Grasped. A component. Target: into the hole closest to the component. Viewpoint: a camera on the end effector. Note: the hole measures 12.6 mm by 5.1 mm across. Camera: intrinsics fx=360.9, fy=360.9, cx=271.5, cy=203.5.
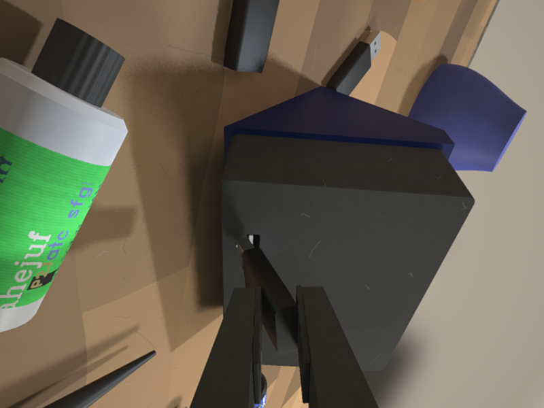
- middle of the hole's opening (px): [252, 246]
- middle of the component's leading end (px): [243, 252]
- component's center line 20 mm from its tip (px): [260, 281]
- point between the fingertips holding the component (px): [278, 304]
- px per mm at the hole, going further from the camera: 1.8
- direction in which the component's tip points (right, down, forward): [-0.34, -0.36, 0.87]
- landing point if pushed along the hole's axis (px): [244, 245]
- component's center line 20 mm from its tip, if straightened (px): [239, 296]
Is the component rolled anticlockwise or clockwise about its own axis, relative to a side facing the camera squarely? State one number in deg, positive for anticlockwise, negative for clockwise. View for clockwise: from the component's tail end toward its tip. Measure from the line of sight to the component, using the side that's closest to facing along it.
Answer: -20
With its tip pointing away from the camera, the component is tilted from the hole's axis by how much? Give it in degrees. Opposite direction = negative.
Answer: 18
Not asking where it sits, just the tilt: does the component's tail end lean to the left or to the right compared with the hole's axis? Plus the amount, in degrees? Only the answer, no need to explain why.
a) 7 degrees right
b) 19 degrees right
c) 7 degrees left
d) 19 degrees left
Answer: b
